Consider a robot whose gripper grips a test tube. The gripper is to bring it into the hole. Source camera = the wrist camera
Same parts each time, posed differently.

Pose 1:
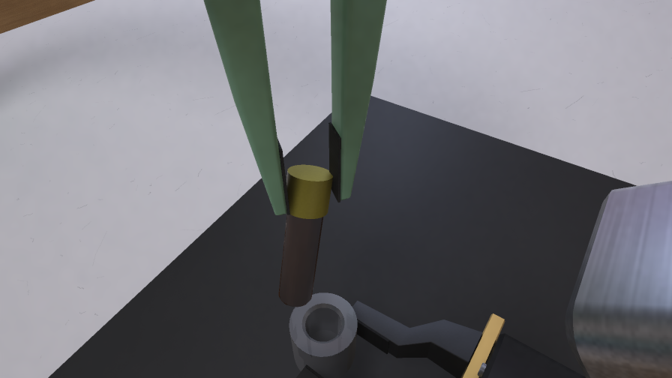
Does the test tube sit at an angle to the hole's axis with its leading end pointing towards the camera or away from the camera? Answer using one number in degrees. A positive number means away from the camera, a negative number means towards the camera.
-19

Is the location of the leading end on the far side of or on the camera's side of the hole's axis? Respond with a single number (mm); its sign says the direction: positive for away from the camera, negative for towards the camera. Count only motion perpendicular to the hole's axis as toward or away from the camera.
-3
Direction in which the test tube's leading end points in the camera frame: [-0.14, 0.92, 0.37]
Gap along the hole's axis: 26 mm

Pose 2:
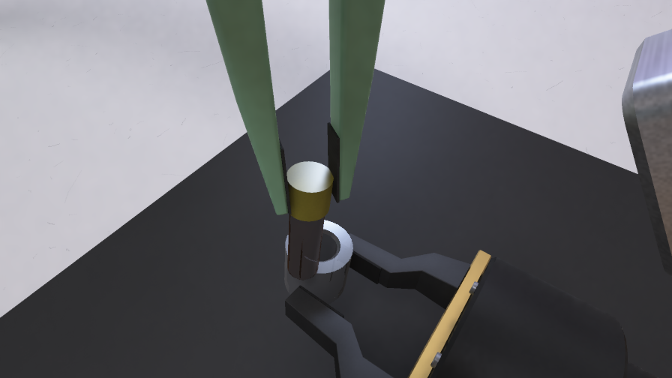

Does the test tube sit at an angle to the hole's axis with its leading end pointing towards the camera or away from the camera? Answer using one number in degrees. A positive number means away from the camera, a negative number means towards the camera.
0

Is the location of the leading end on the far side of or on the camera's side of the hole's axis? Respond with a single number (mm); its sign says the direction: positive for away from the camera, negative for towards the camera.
-12
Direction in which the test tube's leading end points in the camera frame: [-0.11, 0.73, 0.68]
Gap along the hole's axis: 0 mm
